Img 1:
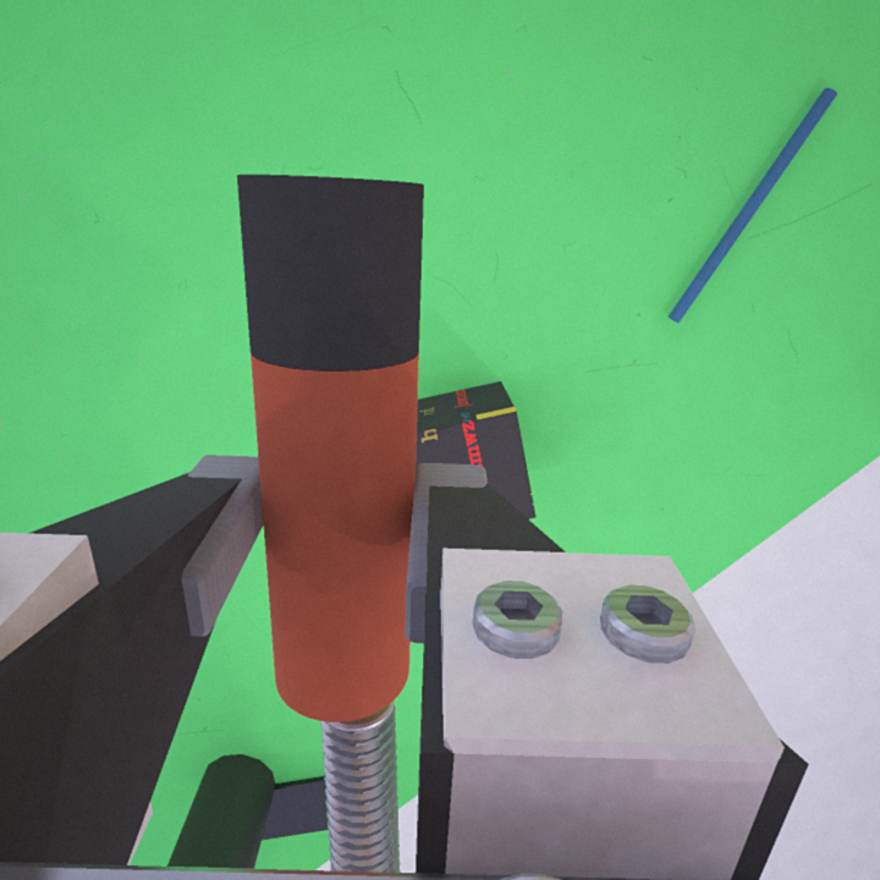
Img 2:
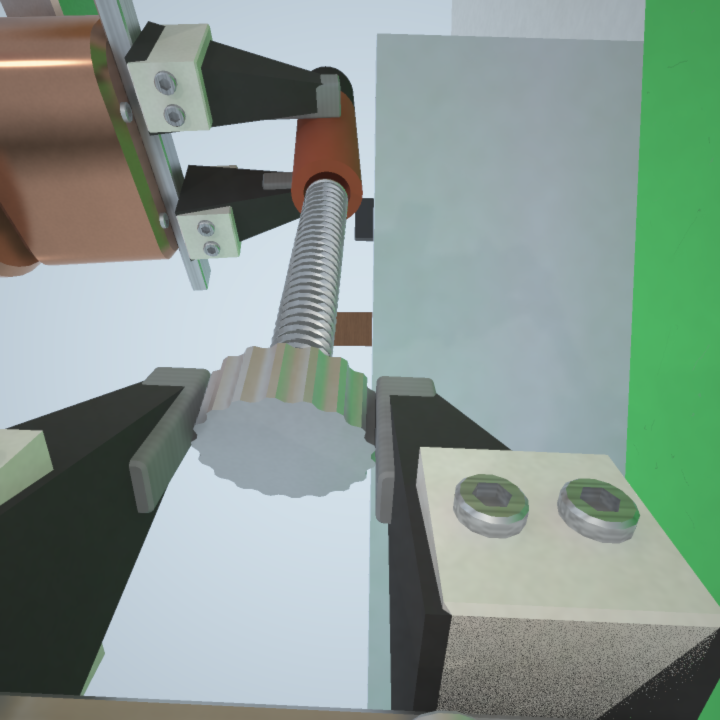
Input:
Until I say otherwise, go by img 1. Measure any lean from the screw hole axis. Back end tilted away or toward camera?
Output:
toward
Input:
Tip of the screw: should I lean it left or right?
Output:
Right.
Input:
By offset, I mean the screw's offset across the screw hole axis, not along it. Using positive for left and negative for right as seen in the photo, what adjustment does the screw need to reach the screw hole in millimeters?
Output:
+2.1 mm
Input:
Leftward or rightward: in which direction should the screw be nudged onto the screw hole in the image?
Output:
Leftward
